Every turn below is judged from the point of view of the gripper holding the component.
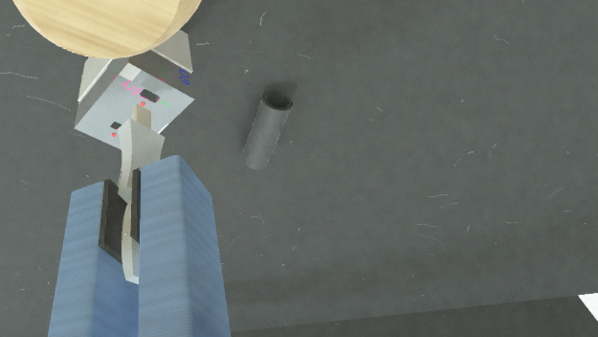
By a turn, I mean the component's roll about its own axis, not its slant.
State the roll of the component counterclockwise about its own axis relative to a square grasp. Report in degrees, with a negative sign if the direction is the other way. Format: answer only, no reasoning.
22
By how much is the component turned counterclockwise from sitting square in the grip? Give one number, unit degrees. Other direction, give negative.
22
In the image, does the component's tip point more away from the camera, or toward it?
Away
